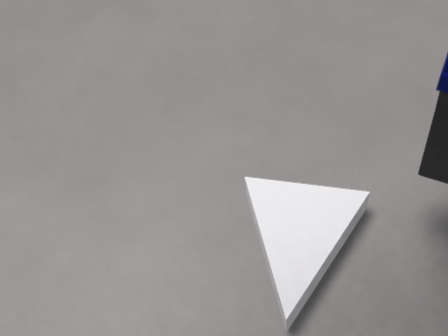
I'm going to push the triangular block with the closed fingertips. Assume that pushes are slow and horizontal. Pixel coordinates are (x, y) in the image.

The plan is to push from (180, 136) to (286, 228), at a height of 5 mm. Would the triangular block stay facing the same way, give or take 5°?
Yes
